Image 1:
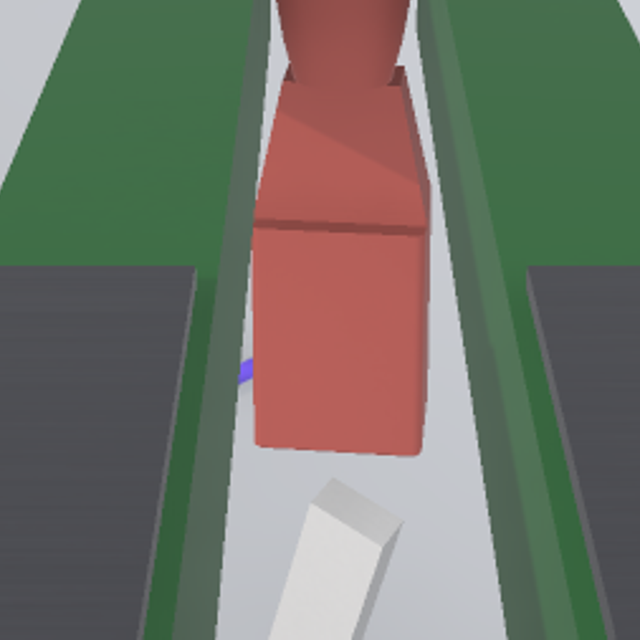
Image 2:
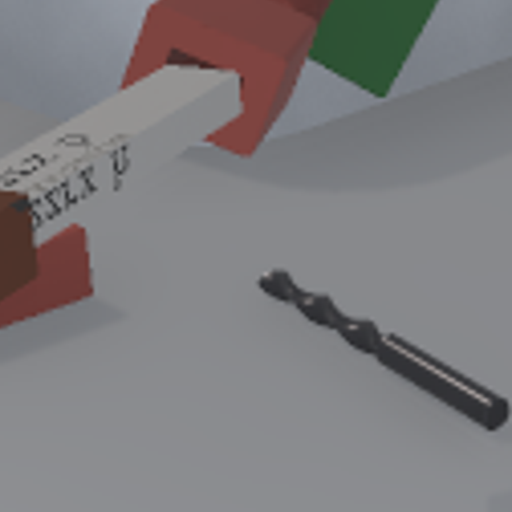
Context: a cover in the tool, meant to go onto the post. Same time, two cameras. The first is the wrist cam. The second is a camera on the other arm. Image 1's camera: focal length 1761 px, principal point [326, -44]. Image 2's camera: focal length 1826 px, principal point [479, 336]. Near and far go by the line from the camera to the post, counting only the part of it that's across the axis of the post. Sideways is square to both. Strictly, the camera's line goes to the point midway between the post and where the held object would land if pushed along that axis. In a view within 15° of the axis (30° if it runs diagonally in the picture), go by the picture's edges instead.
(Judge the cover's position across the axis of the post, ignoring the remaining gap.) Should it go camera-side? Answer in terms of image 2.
Yes.

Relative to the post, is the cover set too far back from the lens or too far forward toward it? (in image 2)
Too far back from the lens, 5 mm.

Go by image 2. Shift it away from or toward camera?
Toward

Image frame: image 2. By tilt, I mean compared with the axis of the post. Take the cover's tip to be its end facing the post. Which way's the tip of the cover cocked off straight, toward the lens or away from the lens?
Toward
